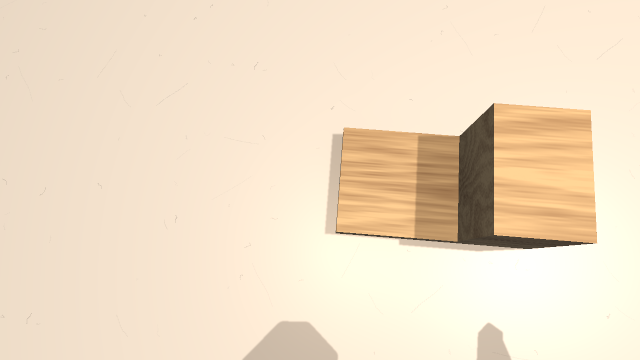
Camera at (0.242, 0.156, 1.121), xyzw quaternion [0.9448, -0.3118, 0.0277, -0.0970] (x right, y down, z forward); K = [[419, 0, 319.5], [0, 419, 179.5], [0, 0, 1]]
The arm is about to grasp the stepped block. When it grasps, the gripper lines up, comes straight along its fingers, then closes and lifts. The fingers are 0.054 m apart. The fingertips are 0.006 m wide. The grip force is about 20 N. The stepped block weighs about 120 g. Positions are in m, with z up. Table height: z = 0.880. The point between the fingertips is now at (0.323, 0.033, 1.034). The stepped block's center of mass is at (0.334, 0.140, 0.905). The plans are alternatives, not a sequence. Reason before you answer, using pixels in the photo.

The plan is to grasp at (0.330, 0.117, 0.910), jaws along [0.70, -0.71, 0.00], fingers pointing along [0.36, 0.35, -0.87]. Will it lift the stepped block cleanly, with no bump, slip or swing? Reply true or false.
Open fingertips: (456, 216) and (565, 232)
Their height above the table: 0.030 m
Way in: clear.
The fingers overlap it by 0.026 m from their tips.
Width at the pads: 0.043 m
Once gripped, the pads press on it head-on.
Weight: about 120 g
Center of mass: (483, 184)
The pads can hold that.
Answer: true

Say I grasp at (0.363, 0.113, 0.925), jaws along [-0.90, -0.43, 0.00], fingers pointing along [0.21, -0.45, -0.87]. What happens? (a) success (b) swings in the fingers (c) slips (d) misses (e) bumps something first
Open fingertips: (560, 236) and (602, 137)
Their height above the table: 0.045 m
Way in: a finger hits the stepped block at (550, 221).
Answer: e

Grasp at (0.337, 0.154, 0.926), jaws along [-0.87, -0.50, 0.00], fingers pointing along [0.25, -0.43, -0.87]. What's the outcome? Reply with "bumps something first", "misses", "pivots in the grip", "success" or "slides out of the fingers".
Open fingertips: (465, 201) and (503, 101)
Their height above the table: 0.046 m
Way in: clear.
The fingers overlap it by 0.017 m from their tips.
They meet a corner or a slope.
That's too steep for friction to hold.
Answer: slides out of the fingers
